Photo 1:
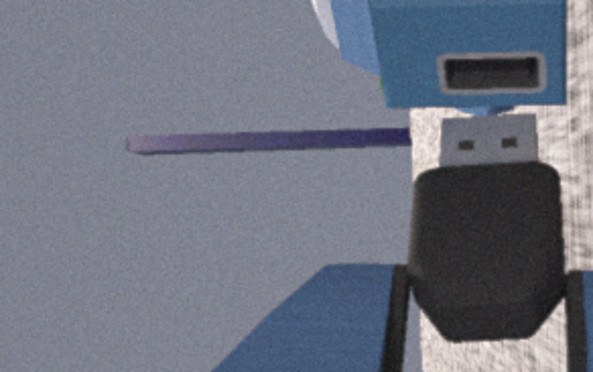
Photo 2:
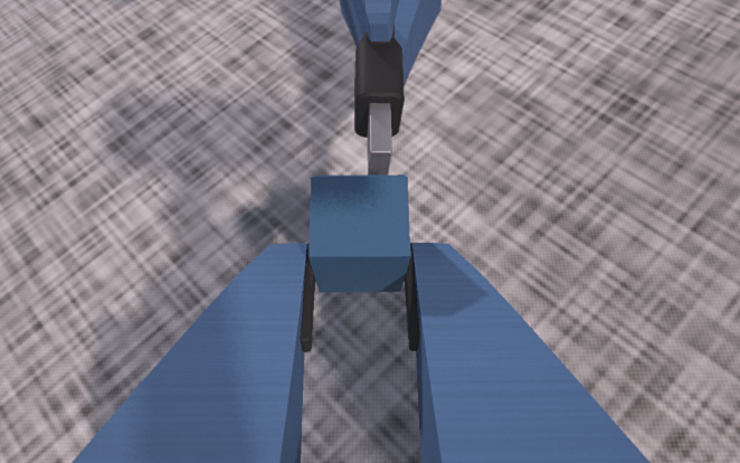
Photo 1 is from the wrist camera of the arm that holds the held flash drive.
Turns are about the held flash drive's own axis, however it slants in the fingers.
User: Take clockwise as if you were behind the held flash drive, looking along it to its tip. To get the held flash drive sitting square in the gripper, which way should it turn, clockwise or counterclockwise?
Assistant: clockwise
